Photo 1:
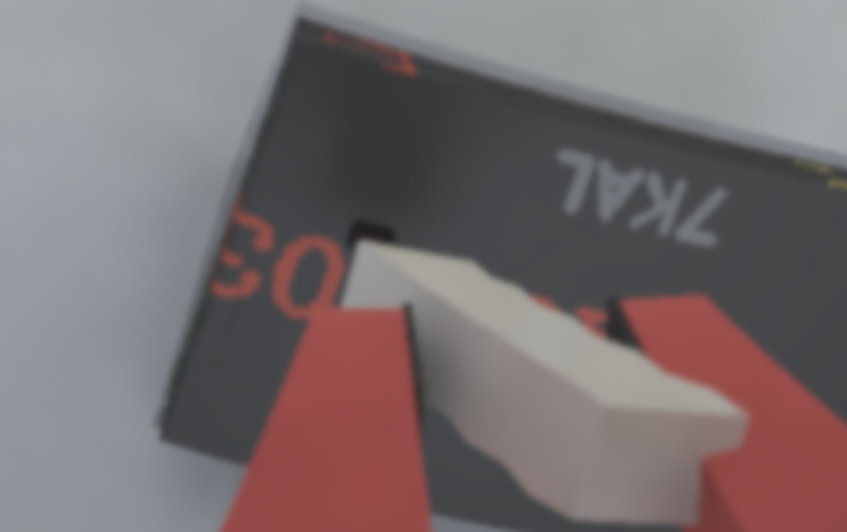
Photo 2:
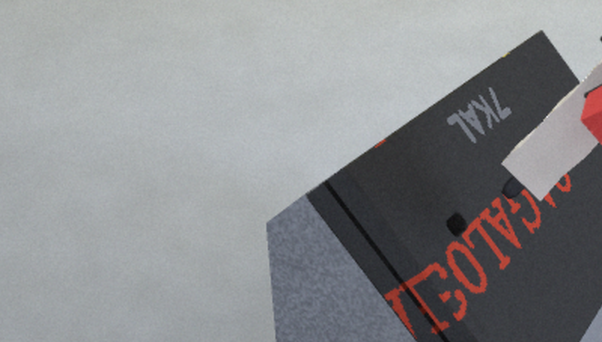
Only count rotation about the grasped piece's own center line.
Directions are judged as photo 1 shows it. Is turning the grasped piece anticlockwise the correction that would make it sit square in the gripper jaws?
Yes
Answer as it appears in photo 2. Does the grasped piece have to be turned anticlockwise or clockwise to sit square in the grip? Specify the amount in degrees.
15° anticlockwise
